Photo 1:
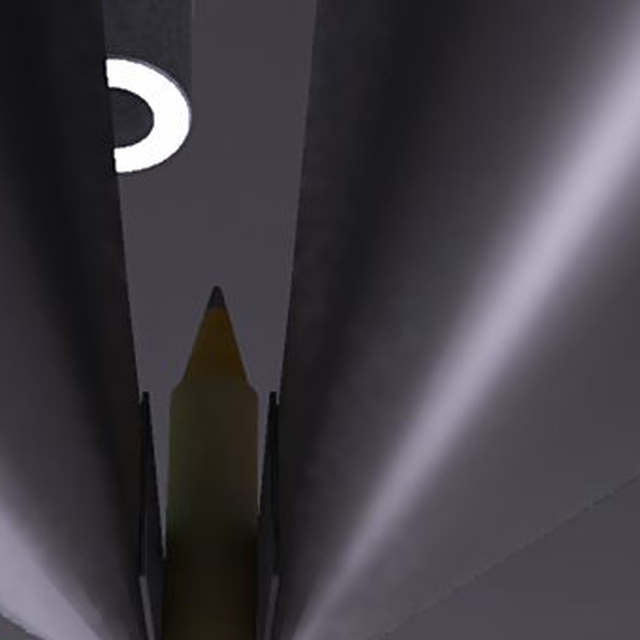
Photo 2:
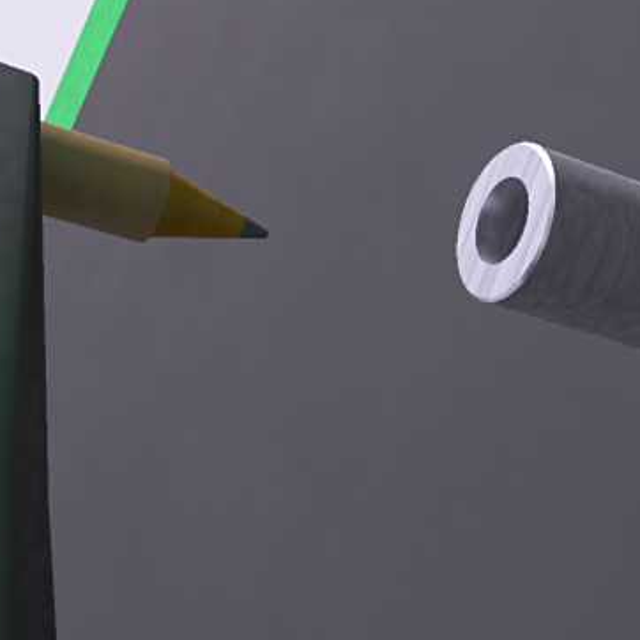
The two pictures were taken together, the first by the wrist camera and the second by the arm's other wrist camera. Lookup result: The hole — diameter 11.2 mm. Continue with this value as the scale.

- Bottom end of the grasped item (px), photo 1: (216, 288)
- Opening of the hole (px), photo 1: (111, 118)
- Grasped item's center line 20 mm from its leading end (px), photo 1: (213, 437)
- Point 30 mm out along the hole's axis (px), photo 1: (104, 327)
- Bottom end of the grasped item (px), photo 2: (266, 234)
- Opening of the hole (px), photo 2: (501, 220)
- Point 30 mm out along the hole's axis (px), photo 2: (281, 147)
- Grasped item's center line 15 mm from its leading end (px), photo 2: (152, 200)
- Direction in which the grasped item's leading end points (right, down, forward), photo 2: [0.88, 0.30, 0.36]
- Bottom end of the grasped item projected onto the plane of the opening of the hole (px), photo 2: (444, 289)
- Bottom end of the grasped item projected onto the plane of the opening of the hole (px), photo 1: (216, 112)

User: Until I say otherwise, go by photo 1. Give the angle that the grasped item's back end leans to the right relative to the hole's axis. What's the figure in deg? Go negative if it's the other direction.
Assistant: -1

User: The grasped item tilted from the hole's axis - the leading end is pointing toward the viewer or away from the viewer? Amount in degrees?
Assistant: 2° away

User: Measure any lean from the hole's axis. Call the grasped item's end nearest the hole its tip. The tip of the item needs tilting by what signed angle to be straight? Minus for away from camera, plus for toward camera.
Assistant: +2°

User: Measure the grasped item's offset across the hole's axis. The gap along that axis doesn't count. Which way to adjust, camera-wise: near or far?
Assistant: Far.

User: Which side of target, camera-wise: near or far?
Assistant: Near.
